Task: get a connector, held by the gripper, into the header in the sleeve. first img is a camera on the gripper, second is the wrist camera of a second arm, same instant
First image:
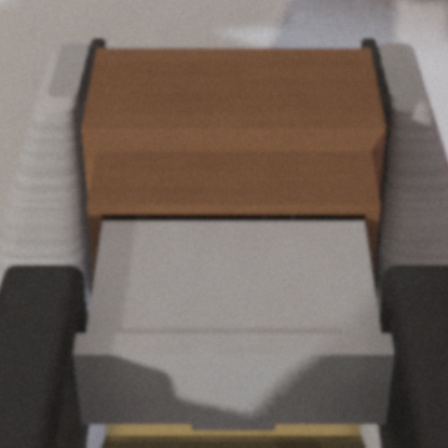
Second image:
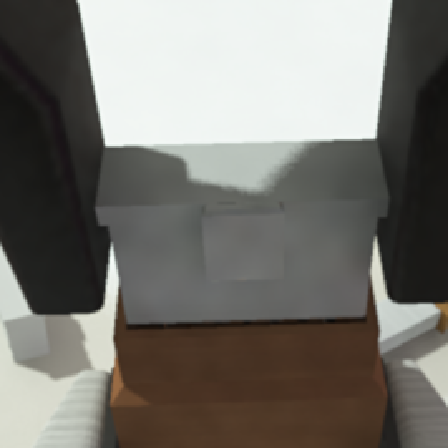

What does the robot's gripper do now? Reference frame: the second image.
It's lined up and straight, so slide it straight in.

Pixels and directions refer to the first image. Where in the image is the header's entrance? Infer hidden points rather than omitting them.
[233, 248]

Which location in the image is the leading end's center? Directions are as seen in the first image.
[233, 251]

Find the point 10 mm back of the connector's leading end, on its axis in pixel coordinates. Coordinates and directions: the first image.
[233, 340]

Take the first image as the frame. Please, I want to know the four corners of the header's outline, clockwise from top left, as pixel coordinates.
[100, 214], [366, 214], [359, 281], [107, 281]

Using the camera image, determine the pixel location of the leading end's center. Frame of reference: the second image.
[245, 292]

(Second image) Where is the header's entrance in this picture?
[245, 295]

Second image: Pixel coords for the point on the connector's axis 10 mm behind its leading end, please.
[243, 215]

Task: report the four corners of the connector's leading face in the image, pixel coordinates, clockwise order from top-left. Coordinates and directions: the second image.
[132, 268], [356, 262], [364, 318], [127, 325]

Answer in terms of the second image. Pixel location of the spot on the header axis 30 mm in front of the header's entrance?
[236, 6]

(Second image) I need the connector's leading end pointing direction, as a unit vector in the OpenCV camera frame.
[0.01, 0.61, 0.79]

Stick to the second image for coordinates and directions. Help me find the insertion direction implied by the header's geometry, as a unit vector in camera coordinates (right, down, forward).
[0.01, 0.61, 0.79]

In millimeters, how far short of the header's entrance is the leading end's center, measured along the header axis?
0.4 mm

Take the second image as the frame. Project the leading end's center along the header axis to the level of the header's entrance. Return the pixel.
[245, 295]

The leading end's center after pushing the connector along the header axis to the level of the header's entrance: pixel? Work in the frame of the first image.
[233, 248]
